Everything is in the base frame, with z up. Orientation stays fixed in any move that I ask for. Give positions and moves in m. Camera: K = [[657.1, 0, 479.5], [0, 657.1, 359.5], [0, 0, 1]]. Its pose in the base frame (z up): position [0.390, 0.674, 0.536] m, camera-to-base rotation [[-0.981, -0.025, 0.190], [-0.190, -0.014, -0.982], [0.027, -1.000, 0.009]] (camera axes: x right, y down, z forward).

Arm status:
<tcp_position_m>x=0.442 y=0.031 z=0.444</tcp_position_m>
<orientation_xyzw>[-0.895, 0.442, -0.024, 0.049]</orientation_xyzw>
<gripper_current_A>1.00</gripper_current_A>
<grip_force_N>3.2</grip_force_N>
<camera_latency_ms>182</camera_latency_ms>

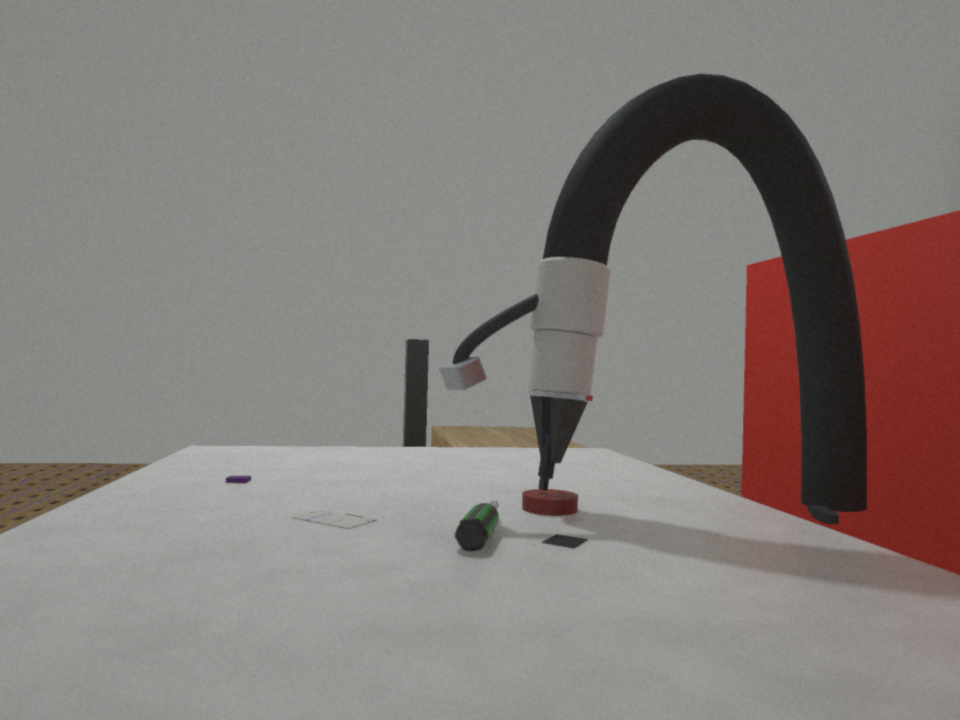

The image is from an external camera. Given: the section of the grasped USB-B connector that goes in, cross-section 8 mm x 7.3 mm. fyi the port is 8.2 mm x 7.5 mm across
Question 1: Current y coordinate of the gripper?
0.031 m
